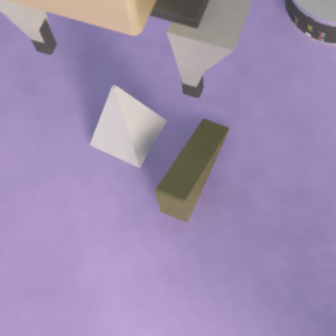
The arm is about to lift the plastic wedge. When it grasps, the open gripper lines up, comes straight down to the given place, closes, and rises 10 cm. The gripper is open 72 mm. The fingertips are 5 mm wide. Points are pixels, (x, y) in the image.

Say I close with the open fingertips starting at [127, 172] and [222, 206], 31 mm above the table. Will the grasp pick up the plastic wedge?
Yes.
